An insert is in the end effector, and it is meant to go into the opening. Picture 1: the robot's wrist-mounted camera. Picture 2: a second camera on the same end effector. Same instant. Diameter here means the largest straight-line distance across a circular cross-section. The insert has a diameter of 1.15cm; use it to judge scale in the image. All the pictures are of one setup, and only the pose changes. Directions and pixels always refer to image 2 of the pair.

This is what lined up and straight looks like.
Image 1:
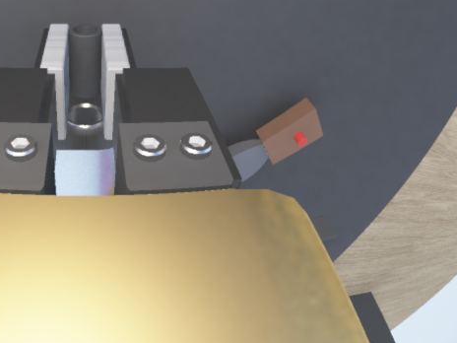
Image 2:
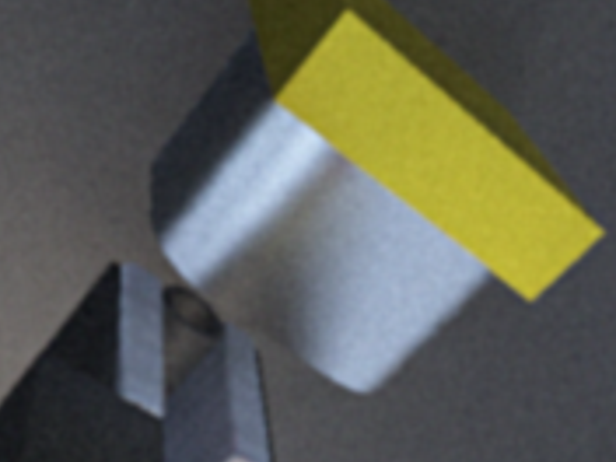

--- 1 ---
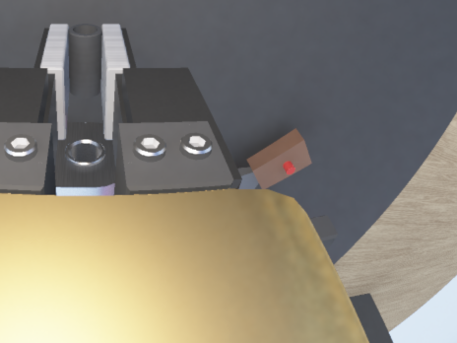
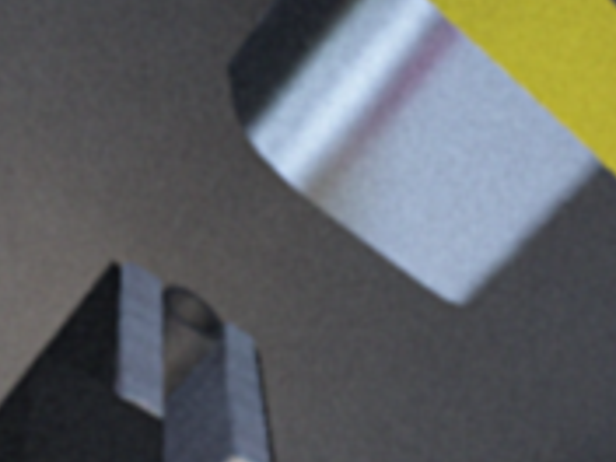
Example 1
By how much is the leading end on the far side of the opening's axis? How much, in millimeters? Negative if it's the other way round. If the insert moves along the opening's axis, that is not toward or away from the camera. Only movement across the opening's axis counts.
0
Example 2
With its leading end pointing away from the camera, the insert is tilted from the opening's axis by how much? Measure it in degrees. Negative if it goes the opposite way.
0
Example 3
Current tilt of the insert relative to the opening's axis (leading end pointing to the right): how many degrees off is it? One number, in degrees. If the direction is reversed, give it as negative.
0
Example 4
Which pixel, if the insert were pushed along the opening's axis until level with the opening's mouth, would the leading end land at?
[317, 168]
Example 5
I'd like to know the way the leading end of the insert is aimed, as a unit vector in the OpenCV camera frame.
[0.63, -0.65, -0.44]

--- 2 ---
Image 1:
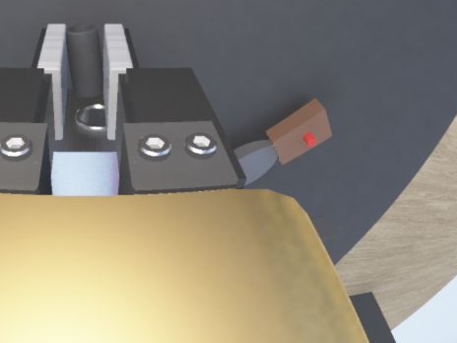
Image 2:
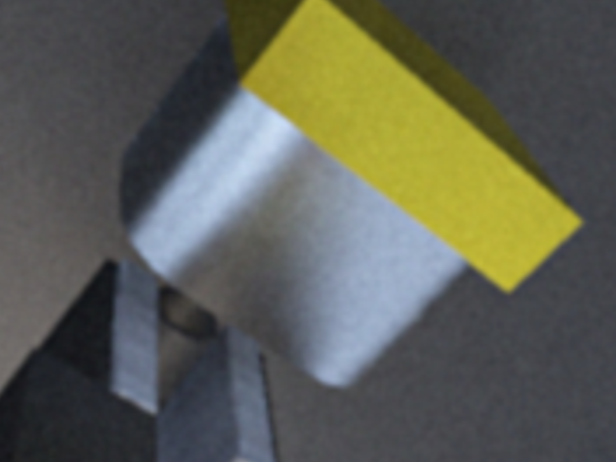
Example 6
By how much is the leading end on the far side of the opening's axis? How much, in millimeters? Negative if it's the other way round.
2
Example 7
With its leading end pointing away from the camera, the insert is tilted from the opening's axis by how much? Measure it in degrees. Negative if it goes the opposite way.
-7
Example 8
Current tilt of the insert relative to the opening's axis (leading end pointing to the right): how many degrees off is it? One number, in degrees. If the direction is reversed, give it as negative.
-5
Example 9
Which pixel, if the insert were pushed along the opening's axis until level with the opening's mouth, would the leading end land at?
[228, 262]
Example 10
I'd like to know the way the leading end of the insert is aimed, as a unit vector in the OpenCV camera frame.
[0.54, -0.64, -0.55]

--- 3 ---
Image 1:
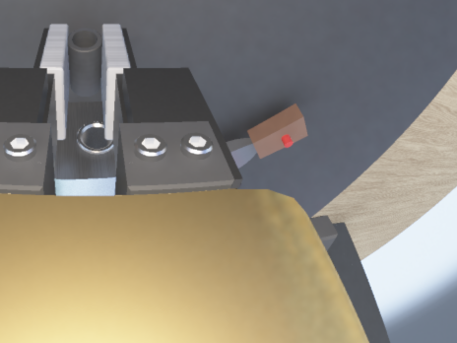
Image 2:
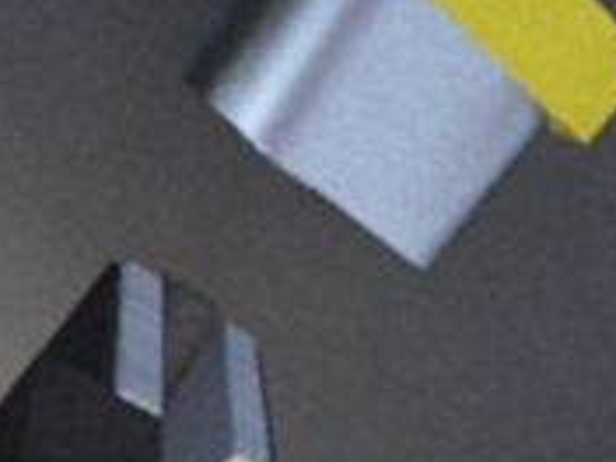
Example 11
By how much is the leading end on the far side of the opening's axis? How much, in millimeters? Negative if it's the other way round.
7
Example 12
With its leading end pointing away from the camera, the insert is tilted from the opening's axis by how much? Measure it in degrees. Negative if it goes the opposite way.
7
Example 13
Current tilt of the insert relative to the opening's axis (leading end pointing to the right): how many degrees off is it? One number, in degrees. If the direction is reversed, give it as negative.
-4
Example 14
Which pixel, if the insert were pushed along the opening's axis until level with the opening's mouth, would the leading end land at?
[287, 168]
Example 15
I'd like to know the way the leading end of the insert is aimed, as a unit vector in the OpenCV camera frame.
[0.55, -0.82, -0.14]

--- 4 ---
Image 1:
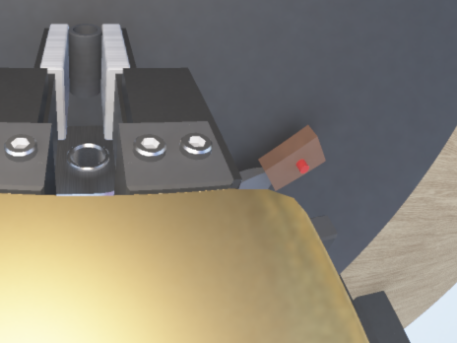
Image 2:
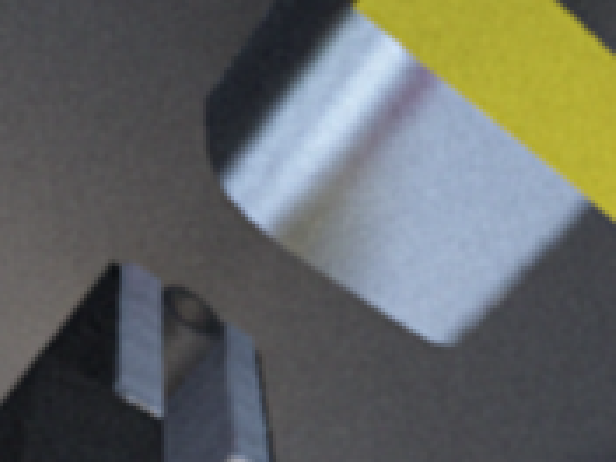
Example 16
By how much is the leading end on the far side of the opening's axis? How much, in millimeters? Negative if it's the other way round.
6
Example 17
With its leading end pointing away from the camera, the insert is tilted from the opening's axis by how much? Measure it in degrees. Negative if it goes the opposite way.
2
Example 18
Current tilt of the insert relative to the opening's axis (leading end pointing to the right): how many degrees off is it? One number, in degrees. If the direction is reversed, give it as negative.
1
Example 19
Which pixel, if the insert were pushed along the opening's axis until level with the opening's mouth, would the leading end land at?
[297, 185]
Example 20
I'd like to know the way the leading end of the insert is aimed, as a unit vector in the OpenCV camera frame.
[0.63, -0.65, -0.44]
